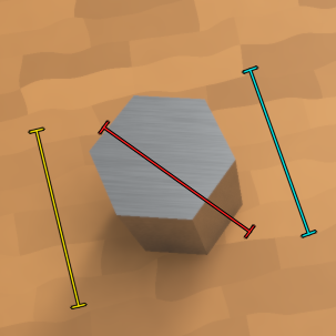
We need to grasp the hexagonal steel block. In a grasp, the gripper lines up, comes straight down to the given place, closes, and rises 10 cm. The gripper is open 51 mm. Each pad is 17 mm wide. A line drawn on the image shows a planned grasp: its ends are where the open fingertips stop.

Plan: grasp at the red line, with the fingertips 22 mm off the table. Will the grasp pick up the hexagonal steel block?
Yes
